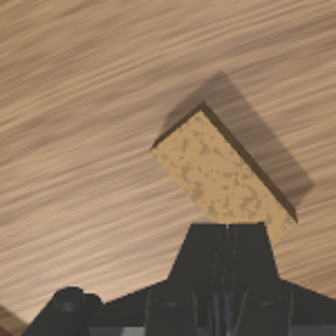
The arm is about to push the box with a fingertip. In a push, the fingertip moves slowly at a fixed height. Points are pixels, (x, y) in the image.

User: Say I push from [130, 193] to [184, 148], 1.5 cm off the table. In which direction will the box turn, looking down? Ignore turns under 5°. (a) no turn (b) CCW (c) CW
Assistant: c
